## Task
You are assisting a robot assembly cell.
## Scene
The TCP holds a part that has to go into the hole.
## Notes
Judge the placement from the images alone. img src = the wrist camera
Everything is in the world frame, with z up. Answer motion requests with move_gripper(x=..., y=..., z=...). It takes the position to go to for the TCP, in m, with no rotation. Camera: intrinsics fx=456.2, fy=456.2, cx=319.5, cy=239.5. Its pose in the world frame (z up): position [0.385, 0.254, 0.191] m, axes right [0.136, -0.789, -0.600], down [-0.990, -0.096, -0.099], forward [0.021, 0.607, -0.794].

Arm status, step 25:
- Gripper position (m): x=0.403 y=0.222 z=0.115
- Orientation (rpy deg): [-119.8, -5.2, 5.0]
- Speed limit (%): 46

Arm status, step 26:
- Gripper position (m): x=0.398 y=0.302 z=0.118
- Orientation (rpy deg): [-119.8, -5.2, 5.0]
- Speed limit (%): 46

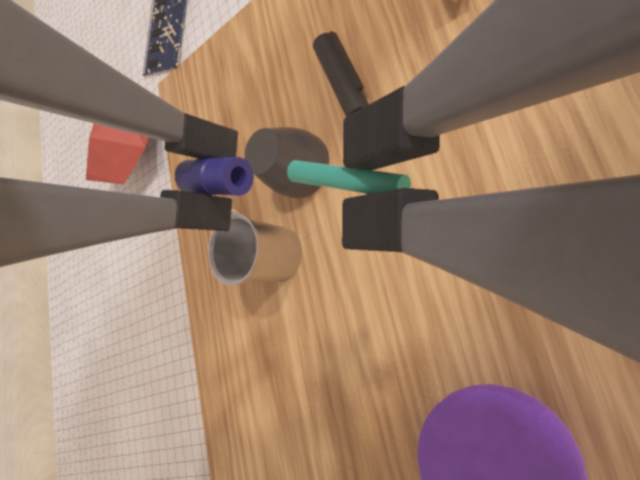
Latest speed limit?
46%
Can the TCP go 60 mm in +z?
move_gripper(x=0.398, y=0.302, z=0.178)
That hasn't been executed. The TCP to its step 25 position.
move_gripper(x=0.403, y=0.222, z=0.115)
